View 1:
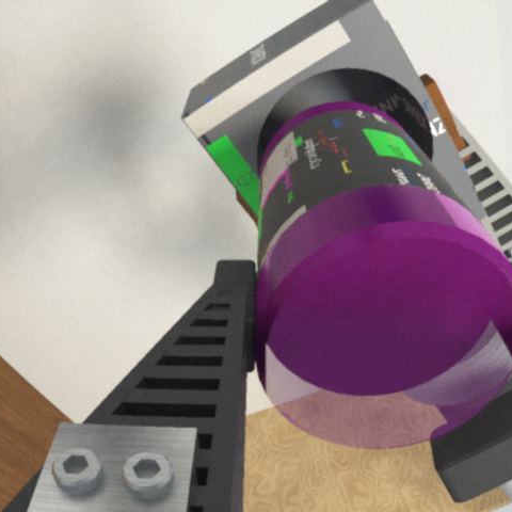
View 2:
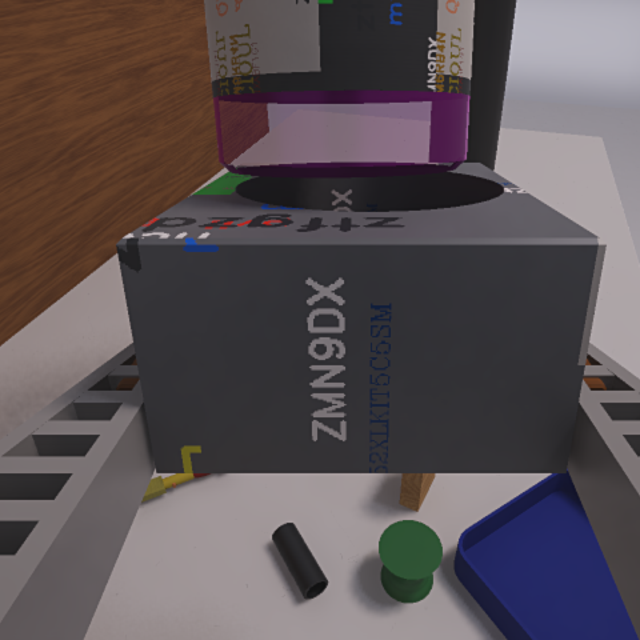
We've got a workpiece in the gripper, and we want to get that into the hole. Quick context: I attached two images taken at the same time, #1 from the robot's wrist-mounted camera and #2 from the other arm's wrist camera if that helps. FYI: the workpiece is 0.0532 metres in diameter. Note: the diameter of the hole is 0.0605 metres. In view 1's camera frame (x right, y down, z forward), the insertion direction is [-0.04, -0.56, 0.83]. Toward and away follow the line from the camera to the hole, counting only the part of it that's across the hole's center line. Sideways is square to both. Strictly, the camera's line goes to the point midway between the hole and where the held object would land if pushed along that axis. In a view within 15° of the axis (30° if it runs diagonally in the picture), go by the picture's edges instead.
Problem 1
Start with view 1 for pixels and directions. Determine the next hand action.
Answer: Swing the workpiece's tail end 4° away from the camera, pivoting on its leading end. Move the workpiece 5.2 mm right and 4.4 mm towards the camera. Then push it straight in.
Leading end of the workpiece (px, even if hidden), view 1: (340, 178)
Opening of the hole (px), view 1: (347, 156)
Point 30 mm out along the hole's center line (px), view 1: (365, 192)
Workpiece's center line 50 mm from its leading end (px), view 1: (363, 245)
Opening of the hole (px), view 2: (369, 184)
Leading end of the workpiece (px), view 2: (343, 168)
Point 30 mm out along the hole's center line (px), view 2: (370, 38)
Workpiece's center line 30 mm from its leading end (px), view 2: (340, 15)
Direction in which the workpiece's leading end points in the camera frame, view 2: [0.01, 0.94, 0.33]
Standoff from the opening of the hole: 4.1 mm
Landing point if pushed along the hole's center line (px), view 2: (343, 187)
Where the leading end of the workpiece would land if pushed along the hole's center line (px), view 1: (338, 173)
